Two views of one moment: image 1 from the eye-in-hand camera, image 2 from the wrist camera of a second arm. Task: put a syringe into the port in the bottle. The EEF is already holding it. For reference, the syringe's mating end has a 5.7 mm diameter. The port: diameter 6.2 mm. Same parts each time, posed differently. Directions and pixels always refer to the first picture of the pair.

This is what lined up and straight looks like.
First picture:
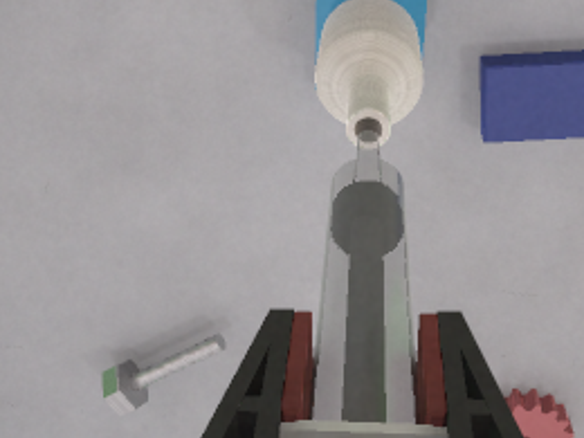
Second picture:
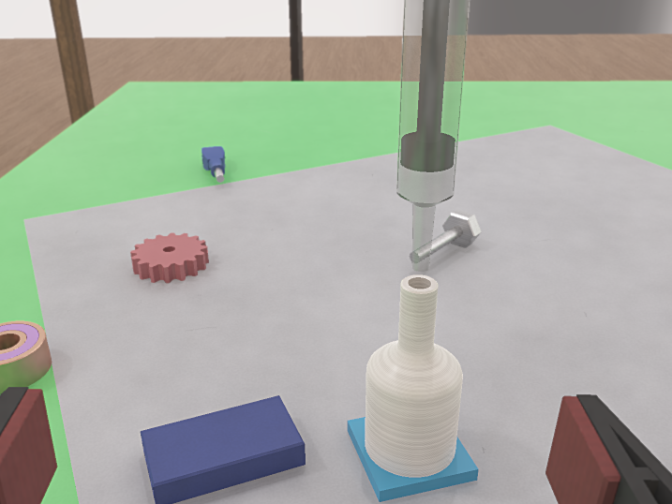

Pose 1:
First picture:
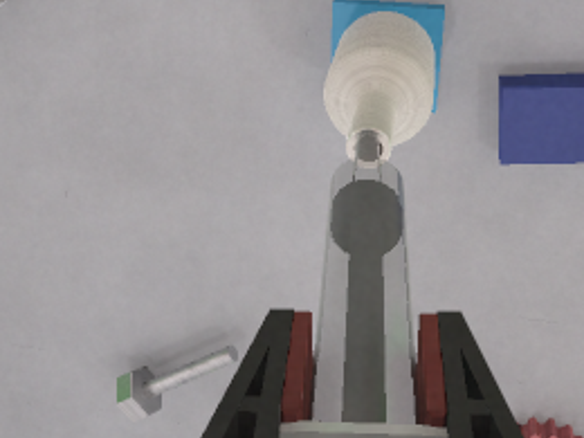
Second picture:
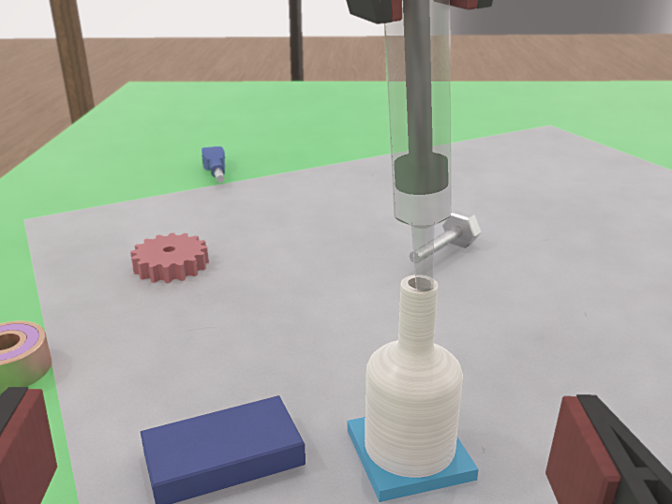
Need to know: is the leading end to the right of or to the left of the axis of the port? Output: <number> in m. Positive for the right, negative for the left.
-0.001
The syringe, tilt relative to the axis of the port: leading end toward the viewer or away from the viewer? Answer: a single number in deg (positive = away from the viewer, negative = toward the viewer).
0
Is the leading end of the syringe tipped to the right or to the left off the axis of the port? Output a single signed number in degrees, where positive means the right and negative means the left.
-5
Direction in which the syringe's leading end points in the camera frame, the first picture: [0.00, -0.45, 0.89]
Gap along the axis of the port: 0.000 m

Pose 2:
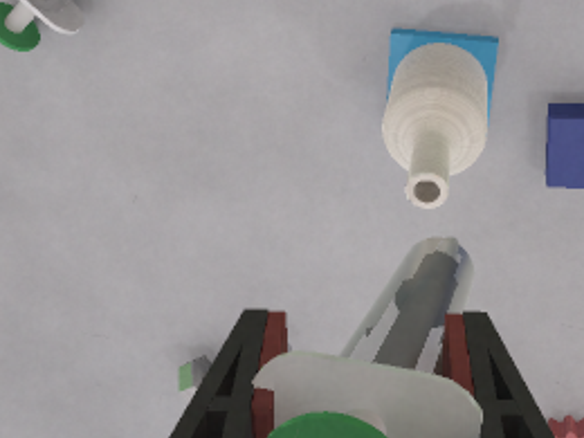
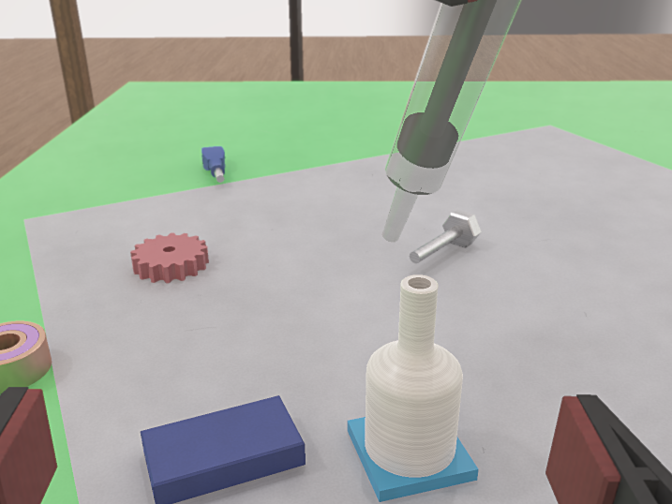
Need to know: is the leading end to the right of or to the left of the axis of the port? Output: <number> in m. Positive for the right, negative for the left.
0.006
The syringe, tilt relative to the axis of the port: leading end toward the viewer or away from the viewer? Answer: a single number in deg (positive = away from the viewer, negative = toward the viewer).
22
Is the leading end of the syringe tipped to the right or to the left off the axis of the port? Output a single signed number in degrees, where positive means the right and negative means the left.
6
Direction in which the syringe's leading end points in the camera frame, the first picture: [0.20, -0.11, 0.97]
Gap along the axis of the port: 0.012 m

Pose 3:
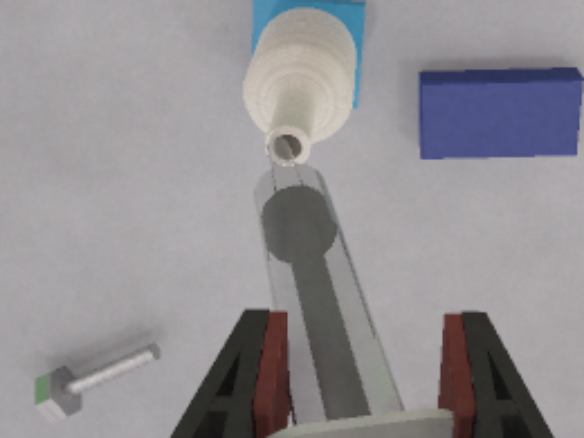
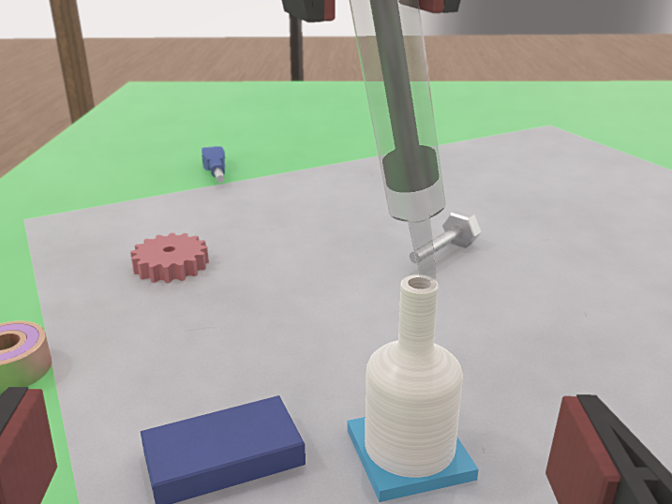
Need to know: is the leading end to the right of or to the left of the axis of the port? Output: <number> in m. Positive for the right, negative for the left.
-0.002
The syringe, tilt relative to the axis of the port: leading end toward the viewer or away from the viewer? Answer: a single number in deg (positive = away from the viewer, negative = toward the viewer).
4
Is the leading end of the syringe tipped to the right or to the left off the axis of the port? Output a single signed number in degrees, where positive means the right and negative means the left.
-12
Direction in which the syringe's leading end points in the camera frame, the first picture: [-0.22, -0.42, 0.88]
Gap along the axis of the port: 0.002 m
